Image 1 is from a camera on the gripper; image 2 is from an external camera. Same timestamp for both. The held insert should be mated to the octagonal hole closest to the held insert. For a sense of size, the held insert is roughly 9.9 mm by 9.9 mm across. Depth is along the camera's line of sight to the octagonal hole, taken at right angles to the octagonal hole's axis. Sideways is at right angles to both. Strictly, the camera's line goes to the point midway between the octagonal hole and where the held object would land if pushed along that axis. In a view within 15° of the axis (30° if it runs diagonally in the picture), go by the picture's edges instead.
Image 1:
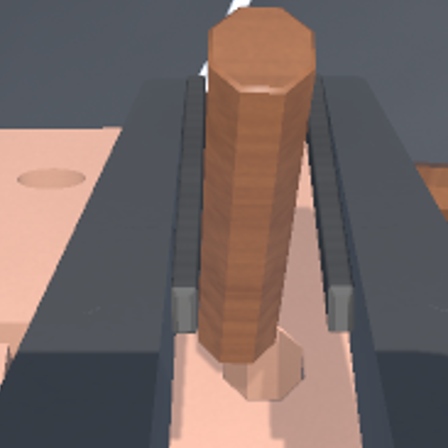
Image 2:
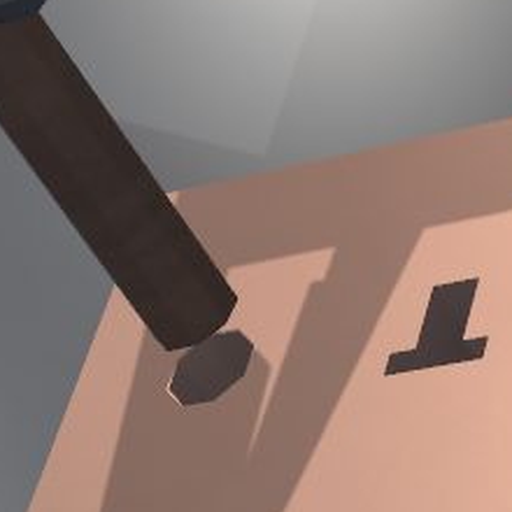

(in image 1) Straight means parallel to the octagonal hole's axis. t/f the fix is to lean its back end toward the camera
false
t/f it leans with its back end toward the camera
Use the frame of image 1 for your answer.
true
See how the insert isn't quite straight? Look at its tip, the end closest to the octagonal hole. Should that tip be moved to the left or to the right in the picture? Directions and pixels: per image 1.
Right
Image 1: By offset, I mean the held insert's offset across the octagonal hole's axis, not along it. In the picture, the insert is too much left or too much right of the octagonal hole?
Too much left
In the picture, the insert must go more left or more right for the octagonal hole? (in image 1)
More right
